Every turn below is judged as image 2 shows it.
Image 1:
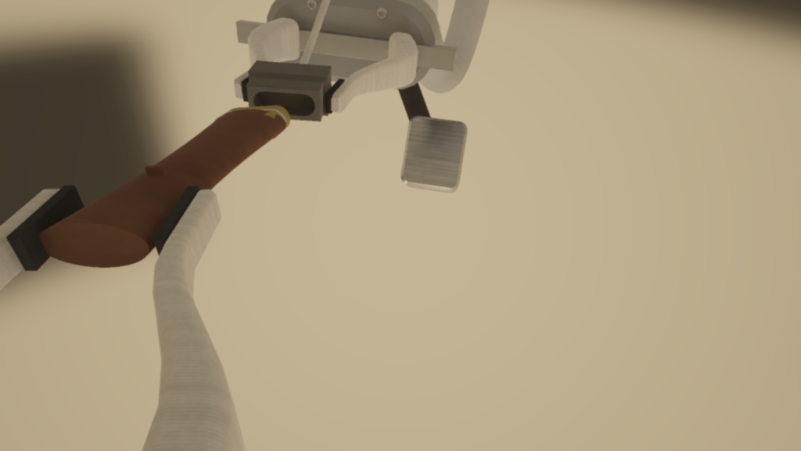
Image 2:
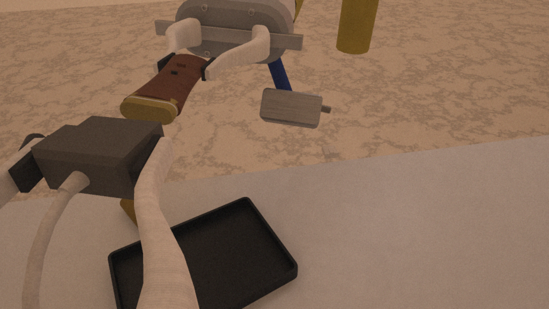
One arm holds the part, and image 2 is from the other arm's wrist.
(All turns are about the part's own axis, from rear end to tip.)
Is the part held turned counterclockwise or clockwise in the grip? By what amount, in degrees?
Clockwise, 7°
